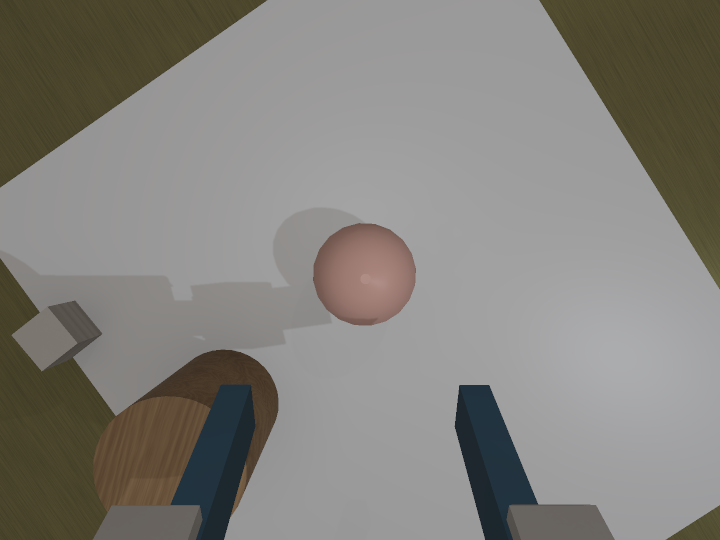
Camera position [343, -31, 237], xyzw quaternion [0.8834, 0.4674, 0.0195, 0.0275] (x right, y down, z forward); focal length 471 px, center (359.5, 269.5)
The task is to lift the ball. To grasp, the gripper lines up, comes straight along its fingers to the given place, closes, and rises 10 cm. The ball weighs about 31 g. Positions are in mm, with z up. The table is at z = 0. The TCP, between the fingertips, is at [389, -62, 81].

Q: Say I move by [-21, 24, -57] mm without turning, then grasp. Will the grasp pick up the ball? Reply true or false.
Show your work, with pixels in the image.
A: Open fingertips: [299, 292] and [449, 293]
Their height above the table: 25 mm
Way in: clear.
The fingers overlap it by 19 mm from their tips.
Width at the pads: 44 mm
Once gripped, the pads press on it about 10° from head-on.
Weight: about 31 g
Center of mass: [364, 274]
The pads can hold that.
Answer: true
